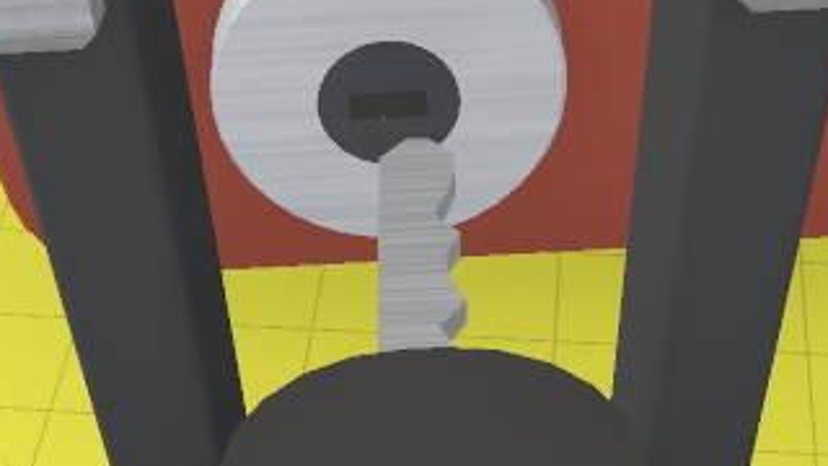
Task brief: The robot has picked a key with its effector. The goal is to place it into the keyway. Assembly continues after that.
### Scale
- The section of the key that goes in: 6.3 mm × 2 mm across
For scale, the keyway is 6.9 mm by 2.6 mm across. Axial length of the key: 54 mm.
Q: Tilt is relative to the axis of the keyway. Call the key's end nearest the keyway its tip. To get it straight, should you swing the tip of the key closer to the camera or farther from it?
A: closer
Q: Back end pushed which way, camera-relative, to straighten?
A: Away from the camera.
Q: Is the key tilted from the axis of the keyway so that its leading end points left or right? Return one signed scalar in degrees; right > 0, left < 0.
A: 0
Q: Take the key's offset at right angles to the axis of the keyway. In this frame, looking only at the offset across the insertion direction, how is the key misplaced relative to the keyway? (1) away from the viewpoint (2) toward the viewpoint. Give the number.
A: 2
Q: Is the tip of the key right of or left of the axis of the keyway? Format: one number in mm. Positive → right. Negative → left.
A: 2
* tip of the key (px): [417, 149]
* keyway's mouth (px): [388, 105]
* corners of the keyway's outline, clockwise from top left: [347, 94], [428, 89], [429, 115], [349, 120]
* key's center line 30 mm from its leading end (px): [426, 374]
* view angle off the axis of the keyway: 38°
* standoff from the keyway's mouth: 7 mm
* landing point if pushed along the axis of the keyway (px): [414, 97]
